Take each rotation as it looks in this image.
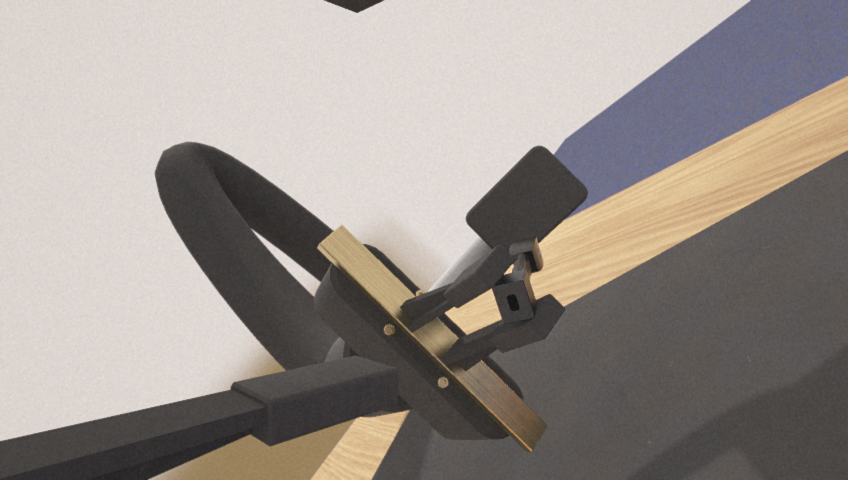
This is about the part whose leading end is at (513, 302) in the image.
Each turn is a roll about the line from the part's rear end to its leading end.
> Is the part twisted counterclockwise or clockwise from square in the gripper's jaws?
Clockwise
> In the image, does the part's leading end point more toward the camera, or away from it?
Toward
